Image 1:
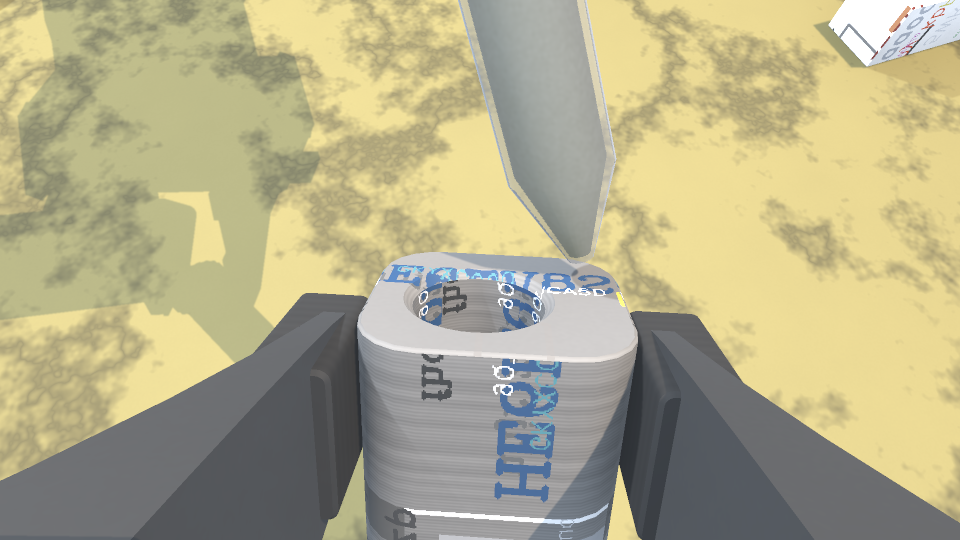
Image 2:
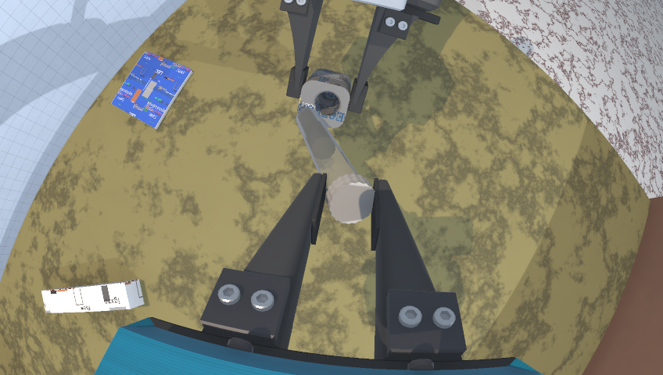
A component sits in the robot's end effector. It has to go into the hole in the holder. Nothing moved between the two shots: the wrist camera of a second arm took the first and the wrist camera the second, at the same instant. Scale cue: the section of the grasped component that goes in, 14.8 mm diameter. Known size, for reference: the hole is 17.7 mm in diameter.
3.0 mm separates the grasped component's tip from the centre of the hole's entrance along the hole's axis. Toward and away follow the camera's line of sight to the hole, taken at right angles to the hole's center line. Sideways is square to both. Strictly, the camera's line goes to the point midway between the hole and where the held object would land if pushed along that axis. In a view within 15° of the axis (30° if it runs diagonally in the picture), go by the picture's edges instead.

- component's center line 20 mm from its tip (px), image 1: (549, 122)
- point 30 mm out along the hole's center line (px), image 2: (322, 117)
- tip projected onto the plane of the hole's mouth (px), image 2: (304, 111)
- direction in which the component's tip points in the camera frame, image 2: [-0.24, -0.51, 0.83]
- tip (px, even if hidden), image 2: (304, 112)
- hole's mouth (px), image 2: (326, 104)
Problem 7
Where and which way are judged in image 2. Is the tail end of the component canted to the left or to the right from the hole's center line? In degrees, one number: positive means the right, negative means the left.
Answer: 17
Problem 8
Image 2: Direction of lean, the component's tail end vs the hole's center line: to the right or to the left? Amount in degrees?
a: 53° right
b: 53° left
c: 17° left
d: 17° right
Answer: d
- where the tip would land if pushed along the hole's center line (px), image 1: (578, 277)
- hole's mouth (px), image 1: (479, 296)
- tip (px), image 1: (580, 257)
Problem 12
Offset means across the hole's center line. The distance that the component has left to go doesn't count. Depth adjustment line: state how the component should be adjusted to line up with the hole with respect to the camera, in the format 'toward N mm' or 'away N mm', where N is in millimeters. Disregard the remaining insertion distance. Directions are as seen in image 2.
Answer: toward 11.3 mm
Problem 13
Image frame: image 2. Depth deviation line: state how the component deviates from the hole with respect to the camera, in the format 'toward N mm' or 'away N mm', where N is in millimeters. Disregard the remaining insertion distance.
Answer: away 11.3 mm
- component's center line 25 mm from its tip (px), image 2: (310, 124)
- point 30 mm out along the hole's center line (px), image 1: (489, 57)
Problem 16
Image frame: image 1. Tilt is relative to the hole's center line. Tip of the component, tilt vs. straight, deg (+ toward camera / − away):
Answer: -5°
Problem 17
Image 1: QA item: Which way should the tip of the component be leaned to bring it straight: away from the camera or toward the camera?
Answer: The tip should be leaned 5° toward the camera.
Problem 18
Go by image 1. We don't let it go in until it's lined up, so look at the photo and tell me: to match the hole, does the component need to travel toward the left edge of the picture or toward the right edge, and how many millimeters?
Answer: Toward the left edge, 13.5 mm
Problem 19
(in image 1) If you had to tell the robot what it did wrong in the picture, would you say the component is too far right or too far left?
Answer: I'd say it's too far right.
